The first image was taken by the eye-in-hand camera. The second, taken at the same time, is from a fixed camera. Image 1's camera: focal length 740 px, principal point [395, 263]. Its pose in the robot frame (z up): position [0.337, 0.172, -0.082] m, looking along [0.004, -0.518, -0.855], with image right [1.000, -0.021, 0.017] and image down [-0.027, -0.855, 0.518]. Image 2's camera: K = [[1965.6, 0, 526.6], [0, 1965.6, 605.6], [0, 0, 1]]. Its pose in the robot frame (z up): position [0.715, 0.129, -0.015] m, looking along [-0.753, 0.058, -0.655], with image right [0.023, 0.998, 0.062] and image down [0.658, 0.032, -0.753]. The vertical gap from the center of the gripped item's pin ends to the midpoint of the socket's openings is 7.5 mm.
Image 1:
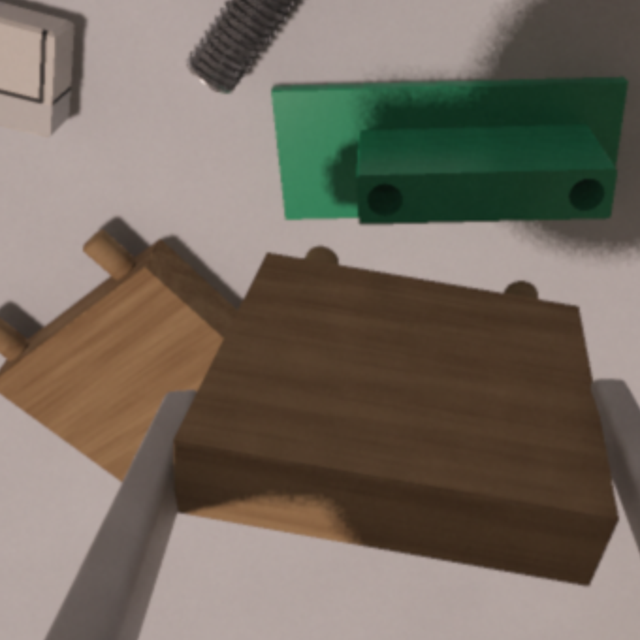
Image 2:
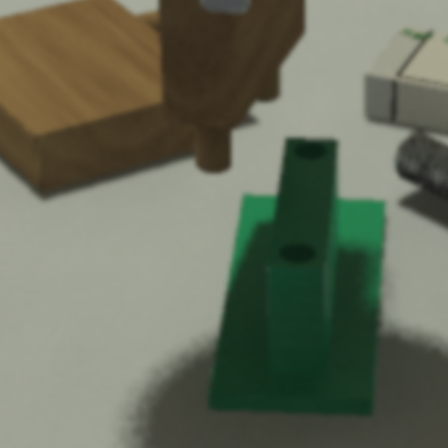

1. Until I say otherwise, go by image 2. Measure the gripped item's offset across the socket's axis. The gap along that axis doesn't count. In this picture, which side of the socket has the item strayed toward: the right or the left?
It has strayed toward the left.

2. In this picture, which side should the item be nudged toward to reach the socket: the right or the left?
It should be nudged toward the right.

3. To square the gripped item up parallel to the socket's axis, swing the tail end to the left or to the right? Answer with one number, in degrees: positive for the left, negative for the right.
1

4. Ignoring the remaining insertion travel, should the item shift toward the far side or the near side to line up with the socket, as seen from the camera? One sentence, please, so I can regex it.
It should shift toward the near side.

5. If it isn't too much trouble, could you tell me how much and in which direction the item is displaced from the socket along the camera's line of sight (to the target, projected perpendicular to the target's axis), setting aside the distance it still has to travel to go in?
14.9 mm away from the camera

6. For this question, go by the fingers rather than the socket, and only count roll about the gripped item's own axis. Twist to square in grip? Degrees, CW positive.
-9°

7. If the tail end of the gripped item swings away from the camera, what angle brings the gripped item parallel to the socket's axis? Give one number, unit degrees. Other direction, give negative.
-7

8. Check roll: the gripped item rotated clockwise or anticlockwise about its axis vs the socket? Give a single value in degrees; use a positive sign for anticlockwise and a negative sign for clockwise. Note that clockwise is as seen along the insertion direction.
-9

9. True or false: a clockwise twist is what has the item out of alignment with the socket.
True
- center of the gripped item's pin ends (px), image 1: [421, 276]
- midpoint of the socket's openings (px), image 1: [485, 197]
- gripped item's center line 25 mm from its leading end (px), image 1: [410, 350]
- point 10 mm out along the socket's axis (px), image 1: [492, 220]
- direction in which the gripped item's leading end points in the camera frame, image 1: [0.10, -0.52, 0.85]
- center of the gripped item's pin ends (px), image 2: [239, 131]
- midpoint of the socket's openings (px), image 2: [304, 199]
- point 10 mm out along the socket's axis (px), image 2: [303, 155]
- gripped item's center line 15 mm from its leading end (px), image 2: [238, 60]
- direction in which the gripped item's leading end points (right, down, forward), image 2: [-0.06, 0.83, 0.56]
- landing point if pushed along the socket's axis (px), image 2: [241, 164]
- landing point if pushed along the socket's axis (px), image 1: [419, 257]

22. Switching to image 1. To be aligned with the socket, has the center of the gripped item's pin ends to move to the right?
yes

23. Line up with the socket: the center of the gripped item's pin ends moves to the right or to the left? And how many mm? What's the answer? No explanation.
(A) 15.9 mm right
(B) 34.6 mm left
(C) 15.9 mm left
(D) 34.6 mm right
A
